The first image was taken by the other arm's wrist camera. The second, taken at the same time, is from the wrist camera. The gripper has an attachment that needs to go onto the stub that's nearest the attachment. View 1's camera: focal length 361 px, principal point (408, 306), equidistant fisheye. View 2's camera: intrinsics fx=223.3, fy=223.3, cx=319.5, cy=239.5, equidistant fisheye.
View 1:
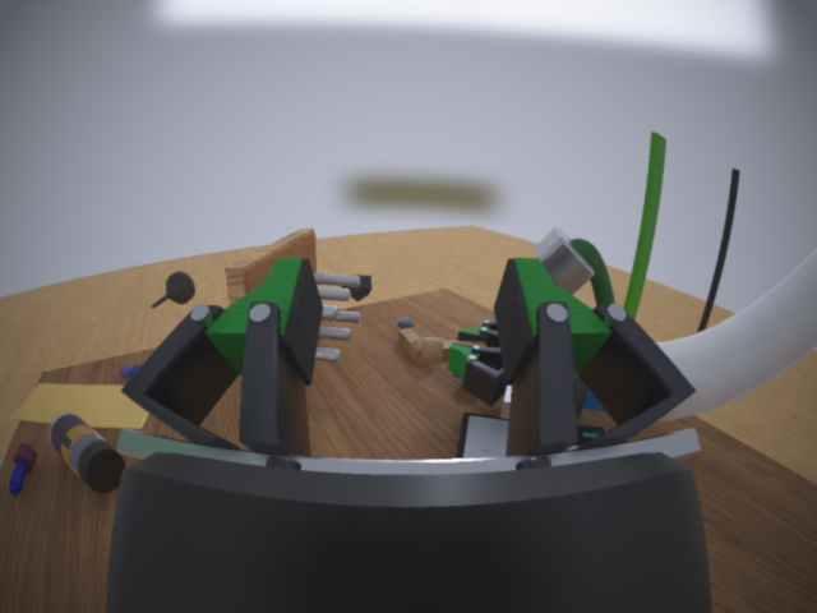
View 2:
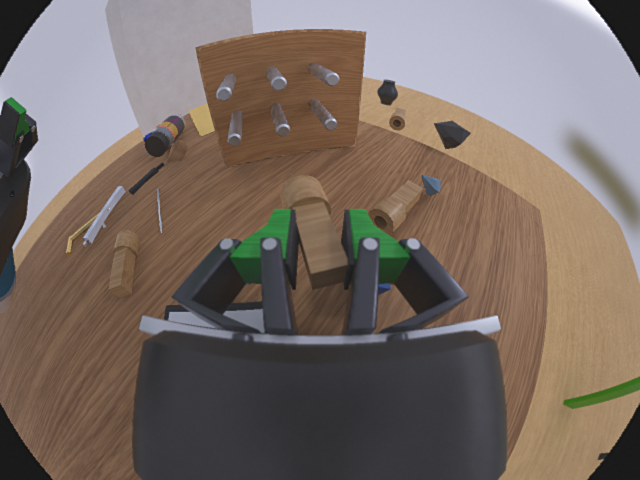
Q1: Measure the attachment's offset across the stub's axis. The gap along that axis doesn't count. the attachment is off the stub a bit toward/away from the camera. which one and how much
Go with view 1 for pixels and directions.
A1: away, 3.9 mm
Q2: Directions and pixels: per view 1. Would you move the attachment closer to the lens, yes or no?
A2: Yes
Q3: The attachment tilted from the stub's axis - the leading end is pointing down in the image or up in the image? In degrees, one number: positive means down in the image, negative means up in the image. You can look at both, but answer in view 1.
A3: 2
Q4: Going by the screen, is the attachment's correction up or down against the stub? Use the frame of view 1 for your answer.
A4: The correction is up on the screen.
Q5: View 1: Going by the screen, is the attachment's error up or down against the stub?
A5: The error is down on the screen.
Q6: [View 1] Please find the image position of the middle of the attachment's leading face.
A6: (421, 350)
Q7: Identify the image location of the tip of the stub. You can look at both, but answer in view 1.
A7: (350, 335)
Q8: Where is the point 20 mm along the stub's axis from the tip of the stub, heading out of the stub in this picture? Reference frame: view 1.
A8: (375, 337)
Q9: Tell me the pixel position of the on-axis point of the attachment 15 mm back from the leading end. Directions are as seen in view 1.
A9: (441, 351)
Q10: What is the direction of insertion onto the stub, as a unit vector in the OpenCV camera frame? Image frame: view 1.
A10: [-0.99, -0.07, 0.07]
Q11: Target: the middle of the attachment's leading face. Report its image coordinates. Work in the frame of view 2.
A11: (301, 192)
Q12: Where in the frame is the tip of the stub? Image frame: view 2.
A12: (283, 131)
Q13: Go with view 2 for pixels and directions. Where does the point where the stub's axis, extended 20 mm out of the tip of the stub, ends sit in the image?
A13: (288, 144)
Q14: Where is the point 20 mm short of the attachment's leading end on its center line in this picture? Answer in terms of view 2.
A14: (310, 221)
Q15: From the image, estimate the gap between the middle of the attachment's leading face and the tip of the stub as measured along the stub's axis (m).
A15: 0.0555 m
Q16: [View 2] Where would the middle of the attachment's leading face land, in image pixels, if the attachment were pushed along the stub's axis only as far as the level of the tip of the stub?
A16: (284, 141)
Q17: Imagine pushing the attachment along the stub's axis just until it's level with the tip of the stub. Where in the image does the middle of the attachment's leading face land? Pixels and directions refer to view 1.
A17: (350, 344)
